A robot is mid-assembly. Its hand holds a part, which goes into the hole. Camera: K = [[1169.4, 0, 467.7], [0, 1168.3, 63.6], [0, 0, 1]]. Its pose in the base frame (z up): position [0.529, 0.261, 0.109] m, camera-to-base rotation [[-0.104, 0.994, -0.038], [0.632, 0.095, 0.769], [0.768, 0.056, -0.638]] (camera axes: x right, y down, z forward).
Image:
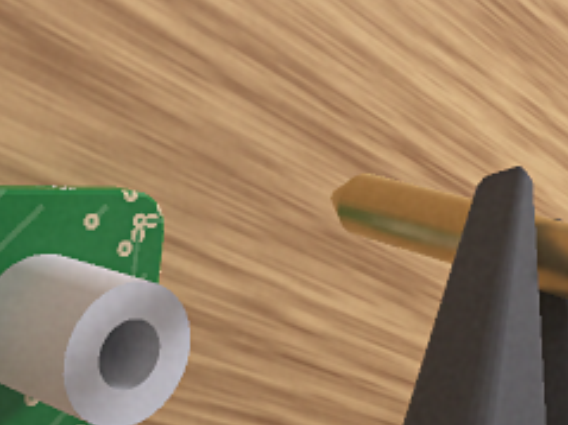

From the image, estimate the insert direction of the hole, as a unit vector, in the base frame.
[0.00, 0.00, -1.00]
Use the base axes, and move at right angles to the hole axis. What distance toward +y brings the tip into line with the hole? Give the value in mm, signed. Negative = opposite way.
-18.9
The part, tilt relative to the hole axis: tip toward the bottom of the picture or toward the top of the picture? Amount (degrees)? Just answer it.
4° up
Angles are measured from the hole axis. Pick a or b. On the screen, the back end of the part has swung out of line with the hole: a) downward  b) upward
a
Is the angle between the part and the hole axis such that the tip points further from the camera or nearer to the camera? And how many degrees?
1° further
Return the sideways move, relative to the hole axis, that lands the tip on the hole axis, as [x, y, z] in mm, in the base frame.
[15.0, -18.9, 0.0]
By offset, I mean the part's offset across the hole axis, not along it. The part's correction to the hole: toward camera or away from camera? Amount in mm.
Toward camera, 14.9 mm.
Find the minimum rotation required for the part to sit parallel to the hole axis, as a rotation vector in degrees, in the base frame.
[-2, -3, 0]
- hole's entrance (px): [130, 354]
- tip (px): [337, 197]
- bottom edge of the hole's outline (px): [118, 390]
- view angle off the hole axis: 38°
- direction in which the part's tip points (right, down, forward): [-0.74, -0.11, 0.67]
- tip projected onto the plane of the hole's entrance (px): [304, 190]
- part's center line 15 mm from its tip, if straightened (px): [450, 217]
